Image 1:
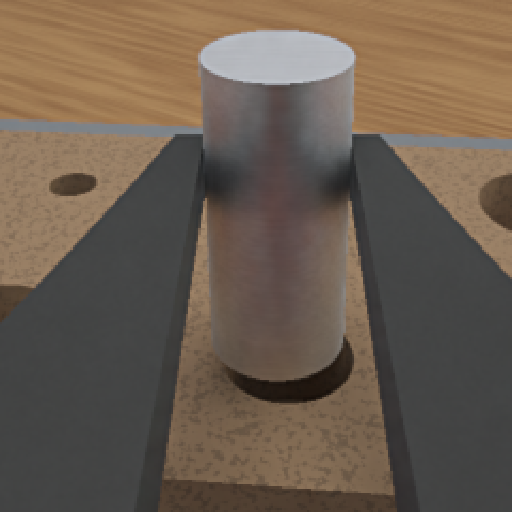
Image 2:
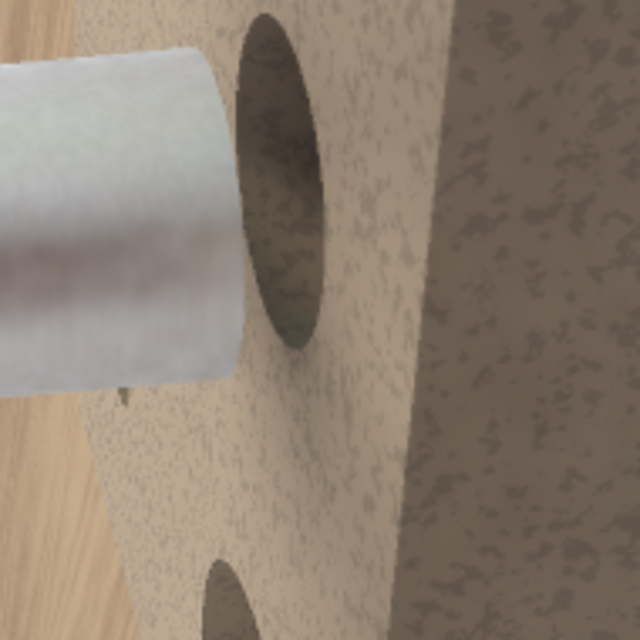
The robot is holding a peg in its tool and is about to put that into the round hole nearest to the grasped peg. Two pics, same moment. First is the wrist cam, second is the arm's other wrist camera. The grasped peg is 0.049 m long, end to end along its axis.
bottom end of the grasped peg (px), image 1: (277, 334)
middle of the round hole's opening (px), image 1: (288, 356)
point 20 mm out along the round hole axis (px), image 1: (289, 257)
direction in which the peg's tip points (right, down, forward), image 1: [0.00, 0.91, 0.42]
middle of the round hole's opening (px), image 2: (276, 181)
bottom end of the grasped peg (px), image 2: (205, 212)
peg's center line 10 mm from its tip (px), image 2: (54, 226)
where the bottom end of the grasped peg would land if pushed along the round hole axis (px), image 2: (276, 206)
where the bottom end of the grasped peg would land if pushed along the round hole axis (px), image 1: (277, 356)
